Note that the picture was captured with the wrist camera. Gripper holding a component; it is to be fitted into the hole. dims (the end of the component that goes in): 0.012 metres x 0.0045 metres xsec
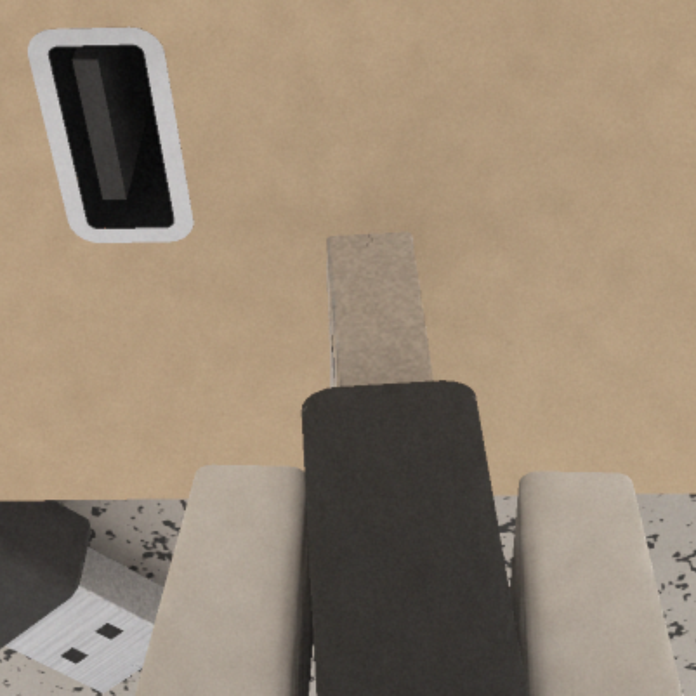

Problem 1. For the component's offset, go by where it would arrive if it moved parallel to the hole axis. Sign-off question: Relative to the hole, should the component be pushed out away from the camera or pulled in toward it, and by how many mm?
In toward the camera, 4 mm
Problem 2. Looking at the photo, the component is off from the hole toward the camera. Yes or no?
No
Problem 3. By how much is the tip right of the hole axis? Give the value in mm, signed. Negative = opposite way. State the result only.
+15
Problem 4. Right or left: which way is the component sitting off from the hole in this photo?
right
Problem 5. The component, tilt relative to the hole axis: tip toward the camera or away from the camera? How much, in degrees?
Away, 1°
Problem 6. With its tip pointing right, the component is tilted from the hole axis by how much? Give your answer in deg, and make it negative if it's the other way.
-6
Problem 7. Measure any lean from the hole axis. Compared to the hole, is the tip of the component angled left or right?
Left.
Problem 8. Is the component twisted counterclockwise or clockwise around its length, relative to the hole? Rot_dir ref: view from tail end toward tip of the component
Clockwise
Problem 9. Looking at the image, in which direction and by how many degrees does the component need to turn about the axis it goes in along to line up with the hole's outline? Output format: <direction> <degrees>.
counterclockwise 3
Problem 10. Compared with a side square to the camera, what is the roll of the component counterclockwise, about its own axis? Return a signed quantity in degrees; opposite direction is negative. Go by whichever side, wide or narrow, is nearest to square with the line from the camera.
-4
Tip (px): [369, 314]
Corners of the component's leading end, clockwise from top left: [325, 233], [412, 228], [409, 387], [330, 392]
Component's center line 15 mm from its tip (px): [393, 536]
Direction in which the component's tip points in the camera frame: [-0.09, -0.64, 0.76]
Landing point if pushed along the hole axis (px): [373, 242]
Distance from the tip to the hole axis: 16 mm
